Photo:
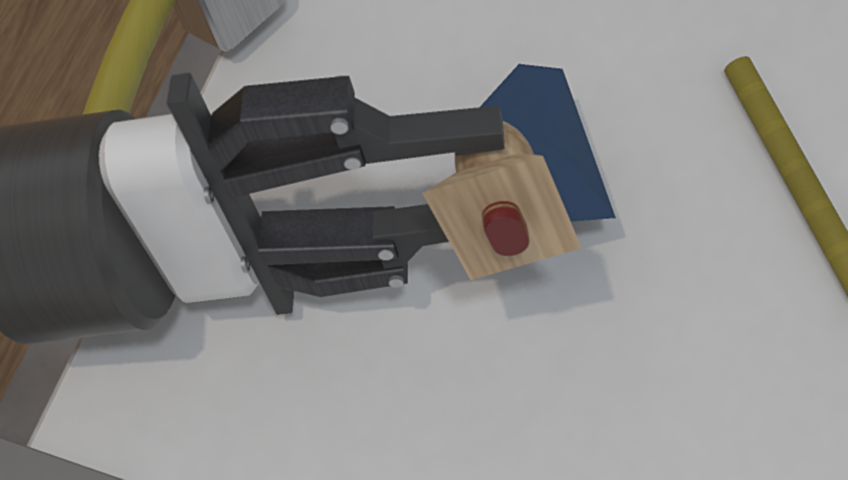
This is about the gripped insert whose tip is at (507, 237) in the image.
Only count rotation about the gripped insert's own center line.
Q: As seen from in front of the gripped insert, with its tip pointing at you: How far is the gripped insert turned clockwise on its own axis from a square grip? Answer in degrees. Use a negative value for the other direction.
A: -9
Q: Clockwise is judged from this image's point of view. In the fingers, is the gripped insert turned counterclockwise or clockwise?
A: Counterclockwise
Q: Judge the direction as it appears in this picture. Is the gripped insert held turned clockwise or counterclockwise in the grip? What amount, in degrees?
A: 9° counterclockwise
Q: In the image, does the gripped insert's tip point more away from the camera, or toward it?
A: Toward
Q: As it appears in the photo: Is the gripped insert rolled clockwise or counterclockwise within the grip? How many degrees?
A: 9° counterclockwise
